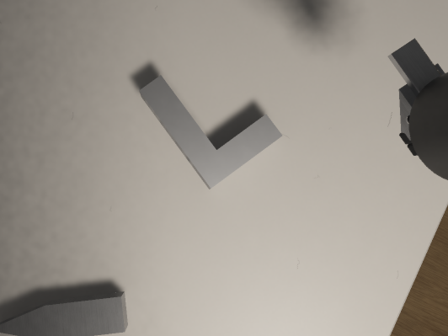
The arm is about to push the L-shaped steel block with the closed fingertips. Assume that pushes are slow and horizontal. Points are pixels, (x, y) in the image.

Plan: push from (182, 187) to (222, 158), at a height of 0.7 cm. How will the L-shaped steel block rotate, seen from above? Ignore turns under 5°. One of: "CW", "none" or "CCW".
CCW
